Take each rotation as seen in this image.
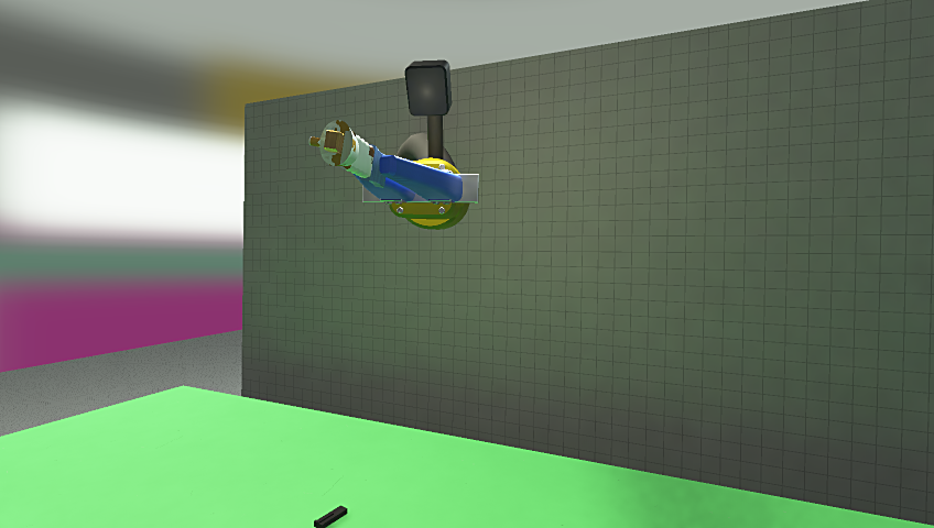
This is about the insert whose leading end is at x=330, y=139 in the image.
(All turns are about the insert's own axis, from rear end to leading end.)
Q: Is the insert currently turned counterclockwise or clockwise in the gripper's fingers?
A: clockwise
